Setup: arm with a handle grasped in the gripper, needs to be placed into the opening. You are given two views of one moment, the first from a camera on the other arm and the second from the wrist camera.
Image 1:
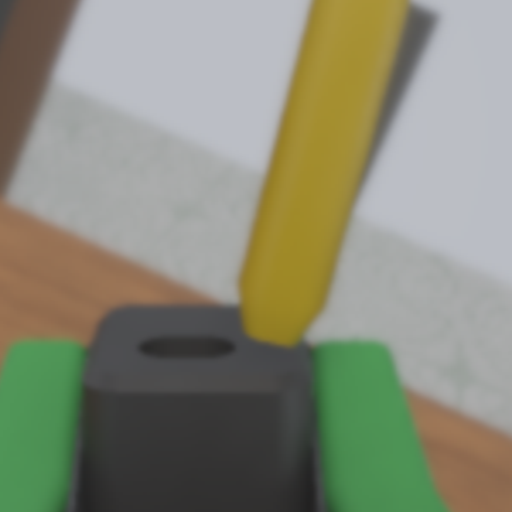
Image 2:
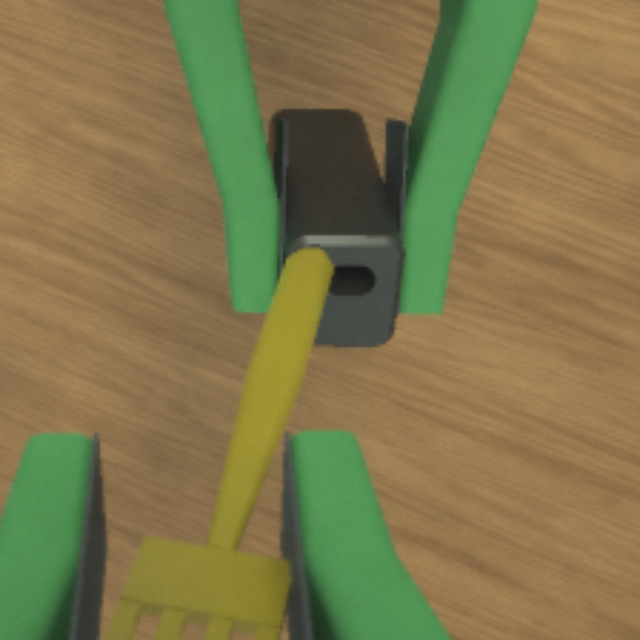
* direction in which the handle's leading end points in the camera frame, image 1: [-0.24, 0.96, 0.17]

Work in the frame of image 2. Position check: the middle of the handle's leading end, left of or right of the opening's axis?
left

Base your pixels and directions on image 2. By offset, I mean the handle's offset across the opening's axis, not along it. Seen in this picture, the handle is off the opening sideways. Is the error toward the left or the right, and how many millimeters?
Toward the left, 5.7 mm
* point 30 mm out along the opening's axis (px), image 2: (372, 381)
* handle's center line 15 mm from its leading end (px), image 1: (312, 179)

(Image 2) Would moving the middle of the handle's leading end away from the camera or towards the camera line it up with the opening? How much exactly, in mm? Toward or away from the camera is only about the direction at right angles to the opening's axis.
8.8 mm away

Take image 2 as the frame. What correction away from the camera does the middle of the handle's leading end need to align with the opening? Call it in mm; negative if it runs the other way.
8.8

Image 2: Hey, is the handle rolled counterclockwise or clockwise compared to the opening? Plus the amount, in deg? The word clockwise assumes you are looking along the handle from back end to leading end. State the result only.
1.8° counterclockwise
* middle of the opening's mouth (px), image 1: (187, 347)
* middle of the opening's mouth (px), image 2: (350, 280)
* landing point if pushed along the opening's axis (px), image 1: (270, 372)
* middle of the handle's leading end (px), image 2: (312, 256)
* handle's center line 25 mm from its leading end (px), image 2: (288, 333)

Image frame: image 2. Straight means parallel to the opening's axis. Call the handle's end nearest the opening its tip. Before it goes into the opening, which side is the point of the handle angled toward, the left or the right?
It's angled toward the right.

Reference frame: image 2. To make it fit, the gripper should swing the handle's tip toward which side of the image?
Left
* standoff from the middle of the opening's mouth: 3.4 mm
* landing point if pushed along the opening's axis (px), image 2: (310, 246)

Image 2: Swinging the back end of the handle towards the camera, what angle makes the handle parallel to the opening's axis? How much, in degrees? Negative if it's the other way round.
-4.5

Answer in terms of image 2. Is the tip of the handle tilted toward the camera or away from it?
away
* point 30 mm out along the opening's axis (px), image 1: (185, 35)
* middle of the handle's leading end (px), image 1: (270, 336)

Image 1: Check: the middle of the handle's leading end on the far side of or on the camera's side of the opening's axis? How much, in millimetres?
7.1 mm to the camera's side

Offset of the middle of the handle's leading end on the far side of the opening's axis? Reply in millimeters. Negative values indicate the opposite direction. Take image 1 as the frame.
-7.1
